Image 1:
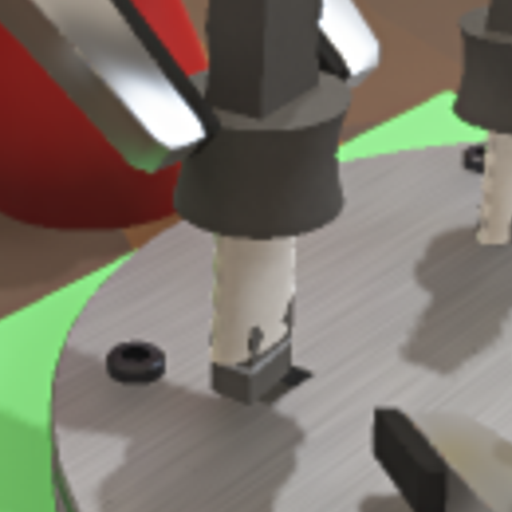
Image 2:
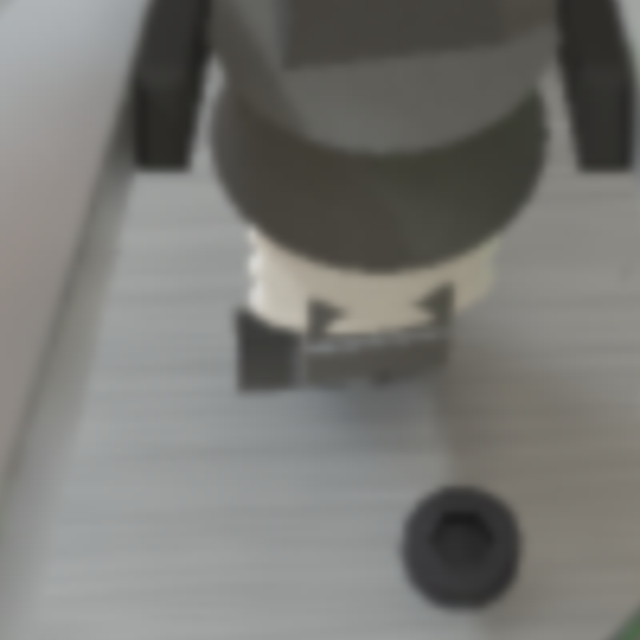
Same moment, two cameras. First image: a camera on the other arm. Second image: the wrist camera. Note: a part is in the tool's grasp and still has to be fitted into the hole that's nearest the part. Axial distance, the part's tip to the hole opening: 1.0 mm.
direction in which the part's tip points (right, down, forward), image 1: [0.04, 0.88, 0.48]
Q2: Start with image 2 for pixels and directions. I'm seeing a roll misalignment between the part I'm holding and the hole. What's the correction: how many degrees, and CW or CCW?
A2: 6° CW
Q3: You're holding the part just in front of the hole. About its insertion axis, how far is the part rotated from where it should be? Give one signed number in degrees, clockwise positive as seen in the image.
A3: -6°
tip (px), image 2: (371, 339)
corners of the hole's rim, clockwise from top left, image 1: (229, 387), (276, 358), (314, 373), (268, 404)
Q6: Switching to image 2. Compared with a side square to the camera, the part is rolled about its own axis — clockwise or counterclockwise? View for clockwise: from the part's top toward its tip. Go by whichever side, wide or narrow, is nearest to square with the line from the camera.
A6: counterclockwise
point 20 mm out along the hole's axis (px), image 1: (278, 176)
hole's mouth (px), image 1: (272, 380)
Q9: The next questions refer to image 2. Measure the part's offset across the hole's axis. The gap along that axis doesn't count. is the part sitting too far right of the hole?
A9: yes
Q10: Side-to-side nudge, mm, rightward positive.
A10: -3 mm
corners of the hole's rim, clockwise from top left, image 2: (237, 308), (380, 301), (385, 384), (239, 391)
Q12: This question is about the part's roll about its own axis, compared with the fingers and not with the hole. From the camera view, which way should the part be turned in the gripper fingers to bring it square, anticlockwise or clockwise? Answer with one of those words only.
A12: clockwise
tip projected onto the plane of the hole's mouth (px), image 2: (371, 348)
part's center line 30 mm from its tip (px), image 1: (263, 65)
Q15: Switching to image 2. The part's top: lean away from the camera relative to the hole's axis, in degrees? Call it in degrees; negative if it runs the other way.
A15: +2
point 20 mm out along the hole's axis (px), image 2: (301, 132)
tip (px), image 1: (250, 382)
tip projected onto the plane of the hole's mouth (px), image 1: (250, 392)
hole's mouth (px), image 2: (310, 345)
